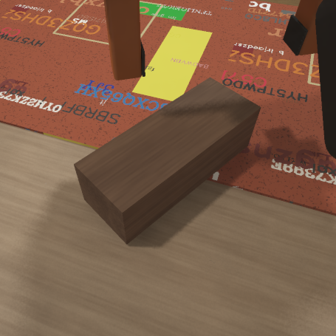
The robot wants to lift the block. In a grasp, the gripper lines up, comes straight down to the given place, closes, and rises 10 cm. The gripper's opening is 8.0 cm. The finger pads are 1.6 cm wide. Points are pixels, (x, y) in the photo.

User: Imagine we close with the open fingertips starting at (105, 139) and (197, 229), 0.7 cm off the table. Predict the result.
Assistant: It's held firmly, and lifts cleanly.
